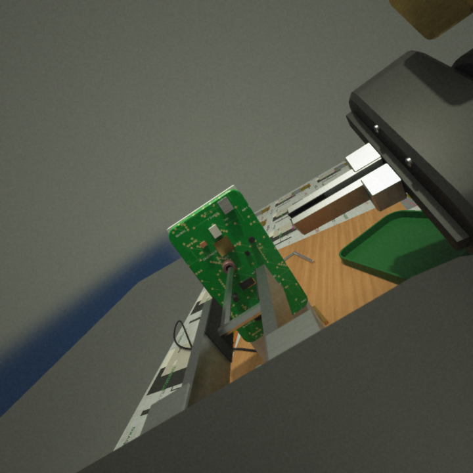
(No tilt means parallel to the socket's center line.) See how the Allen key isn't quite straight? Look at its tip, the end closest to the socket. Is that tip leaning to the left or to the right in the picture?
Right
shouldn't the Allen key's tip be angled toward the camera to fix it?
no
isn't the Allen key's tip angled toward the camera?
yes
